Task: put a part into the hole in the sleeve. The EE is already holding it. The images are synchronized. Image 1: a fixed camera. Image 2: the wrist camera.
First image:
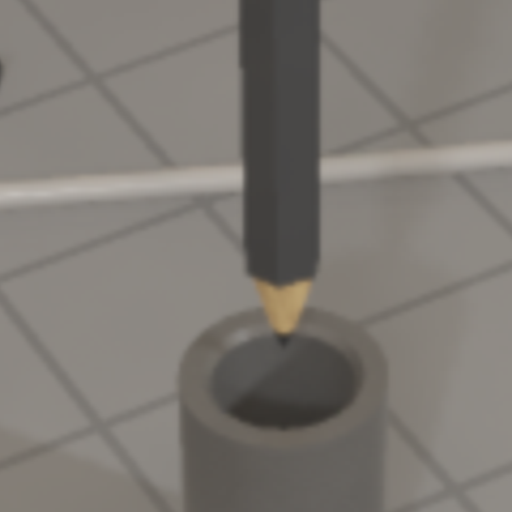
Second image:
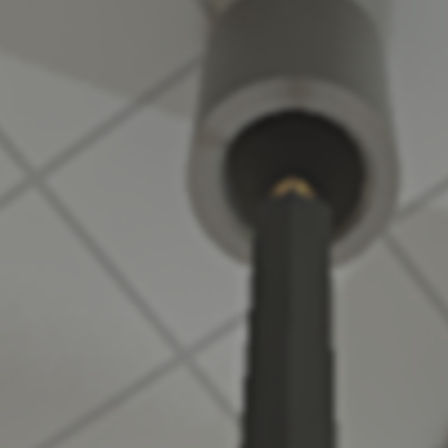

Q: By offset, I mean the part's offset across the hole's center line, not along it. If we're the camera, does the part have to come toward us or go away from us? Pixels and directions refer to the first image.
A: toward us
